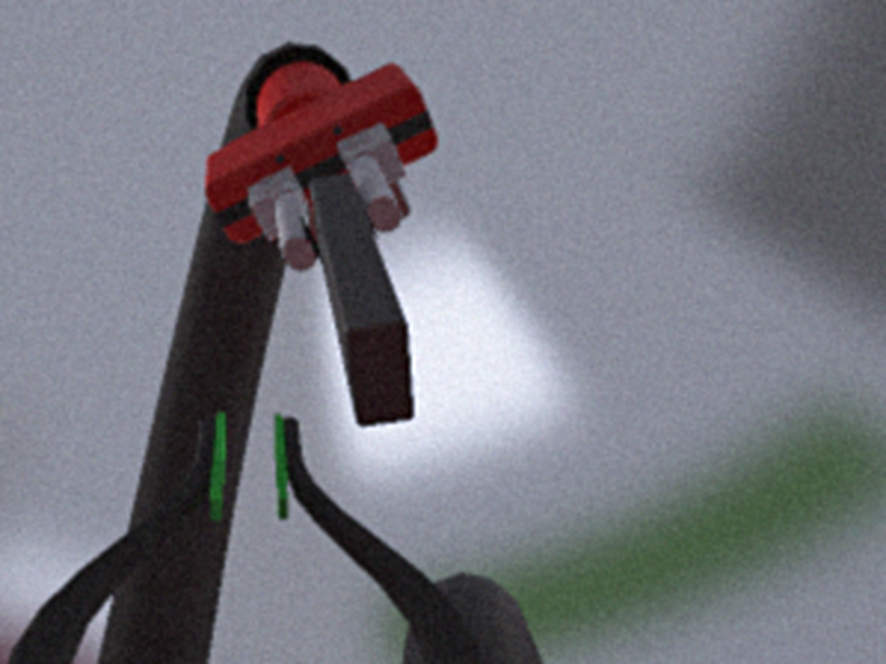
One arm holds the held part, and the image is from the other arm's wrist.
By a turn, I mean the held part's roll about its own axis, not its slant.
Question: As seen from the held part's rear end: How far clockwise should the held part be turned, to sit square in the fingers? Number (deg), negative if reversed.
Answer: 18

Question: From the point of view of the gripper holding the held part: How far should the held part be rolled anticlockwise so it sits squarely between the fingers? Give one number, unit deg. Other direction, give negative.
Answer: -18

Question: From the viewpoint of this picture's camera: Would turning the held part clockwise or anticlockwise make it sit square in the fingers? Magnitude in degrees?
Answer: anticlockwise, 18°
